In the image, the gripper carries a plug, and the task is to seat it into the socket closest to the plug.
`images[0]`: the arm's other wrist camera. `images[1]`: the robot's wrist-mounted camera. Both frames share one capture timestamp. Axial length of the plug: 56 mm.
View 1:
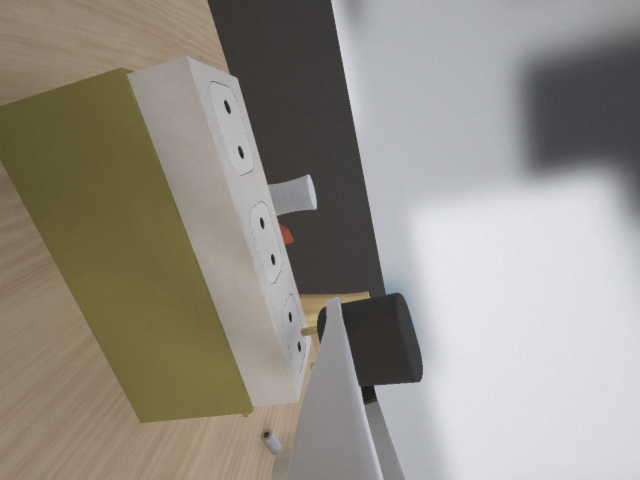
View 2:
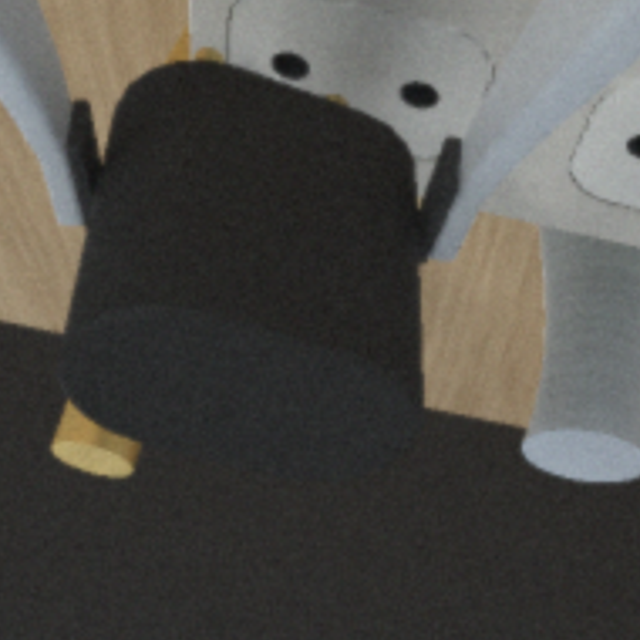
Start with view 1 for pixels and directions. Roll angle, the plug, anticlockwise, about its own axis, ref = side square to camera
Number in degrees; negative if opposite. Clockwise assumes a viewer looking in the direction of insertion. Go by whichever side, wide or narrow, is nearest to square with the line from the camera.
19.2
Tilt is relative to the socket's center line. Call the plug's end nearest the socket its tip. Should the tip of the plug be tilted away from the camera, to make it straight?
No
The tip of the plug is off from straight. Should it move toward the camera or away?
toward
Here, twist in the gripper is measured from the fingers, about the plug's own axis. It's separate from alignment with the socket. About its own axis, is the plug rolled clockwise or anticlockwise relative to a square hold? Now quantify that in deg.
clockwise, 17.7°
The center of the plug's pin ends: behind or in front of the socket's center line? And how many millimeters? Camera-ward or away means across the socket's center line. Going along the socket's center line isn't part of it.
behind, 5.8 mm
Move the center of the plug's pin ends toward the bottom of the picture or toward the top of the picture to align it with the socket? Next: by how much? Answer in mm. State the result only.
up, 9.6 mm
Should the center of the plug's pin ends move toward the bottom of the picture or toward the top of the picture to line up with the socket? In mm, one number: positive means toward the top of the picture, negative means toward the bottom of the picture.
9.6
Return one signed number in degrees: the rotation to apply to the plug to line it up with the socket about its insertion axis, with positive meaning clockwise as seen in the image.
-17.7
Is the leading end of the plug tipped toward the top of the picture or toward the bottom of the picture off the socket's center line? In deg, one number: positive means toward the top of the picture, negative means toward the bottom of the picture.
-0.8
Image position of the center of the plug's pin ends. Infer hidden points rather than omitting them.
(306, 349)
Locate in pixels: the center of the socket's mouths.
(294, 332)
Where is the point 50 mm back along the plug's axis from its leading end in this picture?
(397, 337)
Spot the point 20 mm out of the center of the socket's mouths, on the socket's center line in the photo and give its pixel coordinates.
(331, 327)
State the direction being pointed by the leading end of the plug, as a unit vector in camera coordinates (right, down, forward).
[-0.87, 0.26, 0.41]
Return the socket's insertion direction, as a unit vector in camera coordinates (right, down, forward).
[-0.97, 0.18, 0.17]
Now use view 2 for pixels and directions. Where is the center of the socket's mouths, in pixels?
(354, 80)
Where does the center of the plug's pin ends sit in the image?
(272, 81)
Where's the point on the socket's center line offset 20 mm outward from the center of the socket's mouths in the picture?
(325, 193)
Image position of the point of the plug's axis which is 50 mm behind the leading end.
(247, 361)
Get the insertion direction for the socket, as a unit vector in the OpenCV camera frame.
[0.21, -0.86, 0.47]
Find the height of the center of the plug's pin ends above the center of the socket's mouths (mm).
4.0 mm
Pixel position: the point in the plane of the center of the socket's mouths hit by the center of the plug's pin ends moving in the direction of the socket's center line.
(279, 60)
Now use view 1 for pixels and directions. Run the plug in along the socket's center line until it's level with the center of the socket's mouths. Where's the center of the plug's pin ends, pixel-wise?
(299, 350)
